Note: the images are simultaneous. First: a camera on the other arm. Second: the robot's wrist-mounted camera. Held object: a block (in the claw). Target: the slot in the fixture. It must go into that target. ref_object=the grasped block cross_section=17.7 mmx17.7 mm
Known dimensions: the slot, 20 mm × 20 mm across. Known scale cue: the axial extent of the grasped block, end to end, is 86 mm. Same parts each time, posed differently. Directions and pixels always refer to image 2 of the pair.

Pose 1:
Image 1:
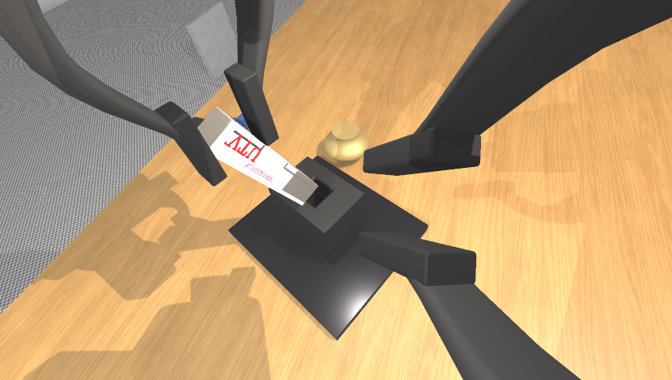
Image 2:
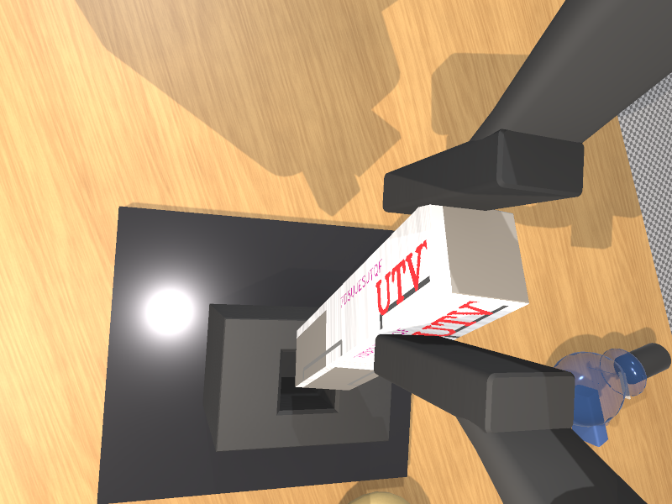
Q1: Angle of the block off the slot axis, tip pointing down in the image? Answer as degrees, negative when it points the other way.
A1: 23
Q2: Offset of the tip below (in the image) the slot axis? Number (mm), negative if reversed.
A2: -10
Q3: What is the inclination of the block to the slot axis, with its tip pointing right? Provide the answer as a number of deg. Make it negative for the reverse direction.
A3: -2
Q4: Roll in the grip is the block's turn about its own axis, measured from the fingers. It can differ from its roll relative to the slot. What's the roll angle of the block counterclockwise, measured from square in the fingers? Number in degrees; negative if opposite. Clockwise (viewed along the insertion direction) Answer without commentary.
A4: -5
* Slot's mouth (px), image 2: (310, 381)

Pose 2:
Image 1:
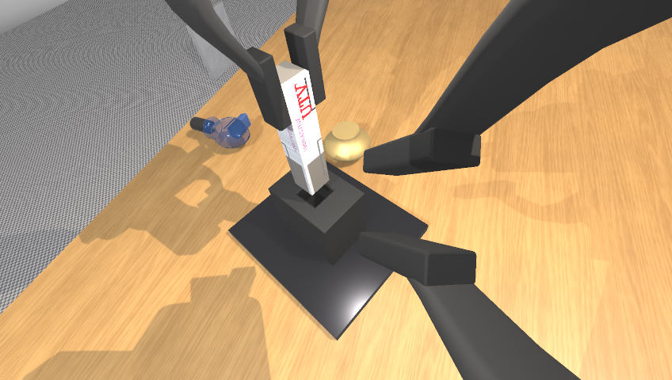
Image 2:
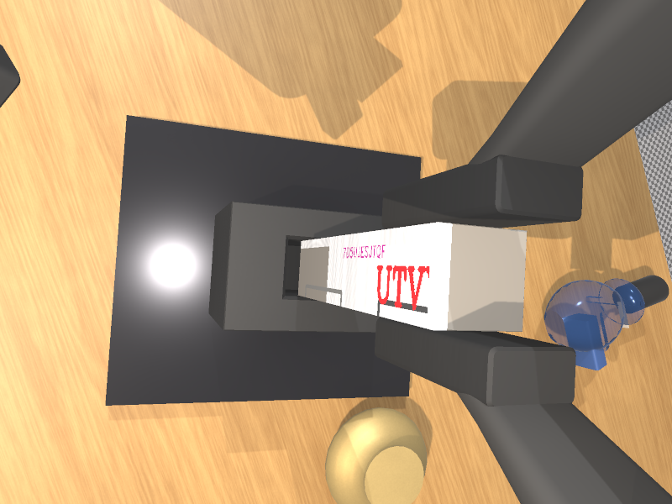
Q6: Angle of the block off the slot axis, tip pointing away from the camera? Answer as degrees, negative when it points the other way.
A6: 0
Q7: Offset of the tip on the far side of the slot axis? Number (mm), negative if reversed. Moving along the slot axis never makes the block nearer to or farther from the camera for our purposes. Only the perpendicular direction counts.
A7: 0
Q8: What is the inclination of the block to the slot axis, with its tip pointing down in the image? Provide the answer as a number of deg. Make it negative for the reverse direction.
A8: 0
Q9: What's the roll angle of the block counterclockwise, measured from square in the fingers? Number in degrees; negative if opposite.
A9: 0
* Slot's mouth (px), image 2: (314, 269)

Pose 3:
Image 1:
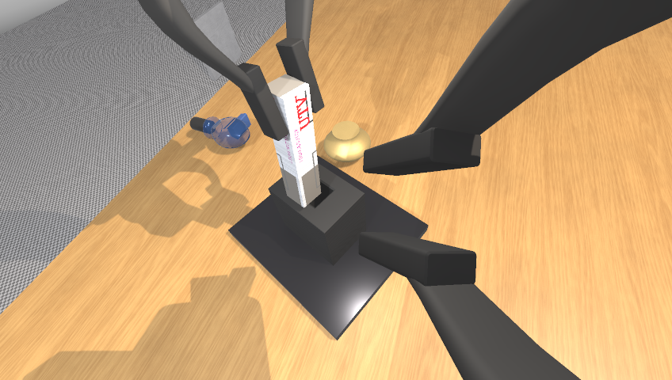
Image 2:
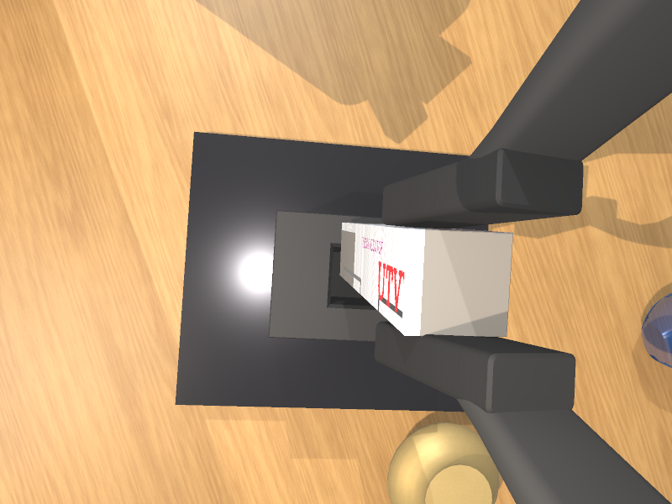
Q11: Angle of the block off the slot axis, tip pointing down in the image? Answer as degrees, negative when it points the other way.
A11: -6
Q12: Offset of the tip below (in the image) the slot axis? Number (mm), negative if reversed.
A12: -9
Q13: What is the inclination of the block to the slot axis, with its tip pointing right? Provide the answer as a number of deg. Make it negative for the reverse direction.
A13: 0
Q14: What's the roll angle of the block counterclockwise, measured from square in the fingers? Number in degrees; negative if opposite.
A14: 2
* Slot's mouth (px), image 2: (360, 276)

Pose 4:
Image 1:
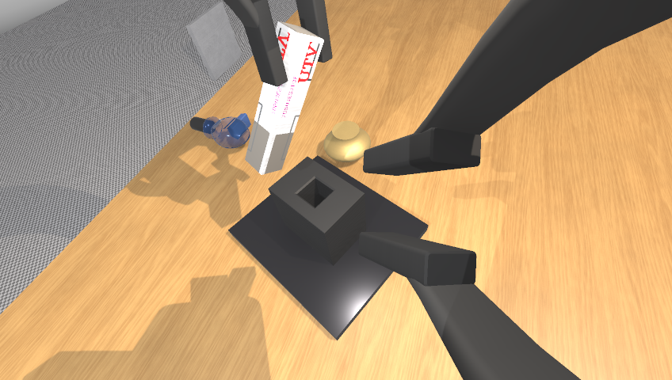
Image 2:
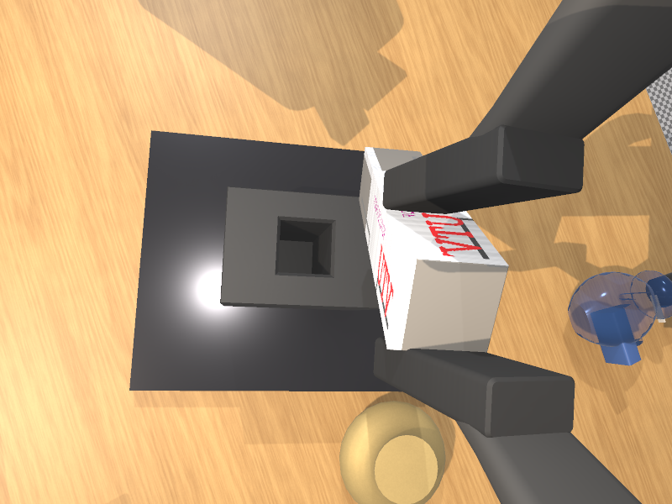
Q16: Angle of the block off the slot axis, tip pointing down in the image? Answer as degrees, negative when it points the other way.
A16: -31
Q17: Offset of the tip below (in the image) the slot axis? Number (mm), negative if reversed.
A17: -20
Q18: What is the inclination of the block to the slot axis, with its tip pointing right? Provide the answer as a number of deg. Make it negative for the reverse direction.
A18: 9
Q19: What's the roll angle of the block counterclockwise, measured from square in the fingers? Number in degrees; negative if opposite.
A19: -1
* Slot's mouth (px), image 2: (306, 247)

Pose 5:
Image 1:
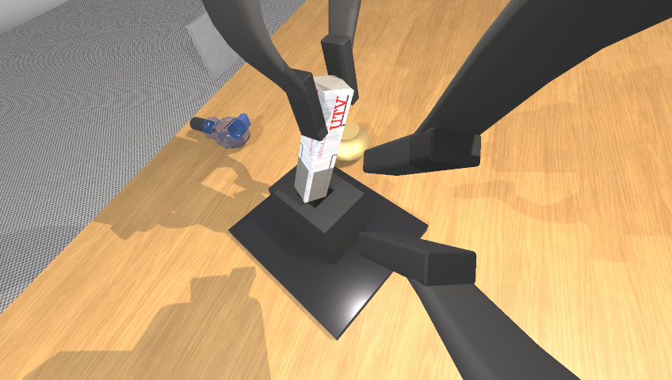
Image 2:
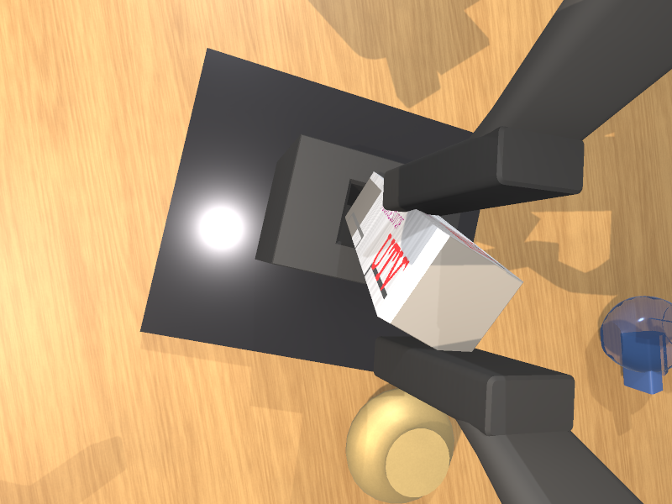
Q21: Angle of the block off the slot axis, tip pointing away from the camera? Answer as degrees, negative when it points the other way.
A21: 14
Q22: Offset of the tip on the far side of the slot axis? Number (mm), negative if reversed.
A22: 2
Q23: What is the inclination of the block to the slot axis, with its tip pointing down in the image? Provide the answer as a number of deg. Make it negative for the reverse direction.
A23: -12
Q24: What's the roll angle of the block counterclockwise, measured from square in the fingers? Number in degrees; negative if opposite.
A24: -28
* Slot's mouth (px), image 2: (373, 218)
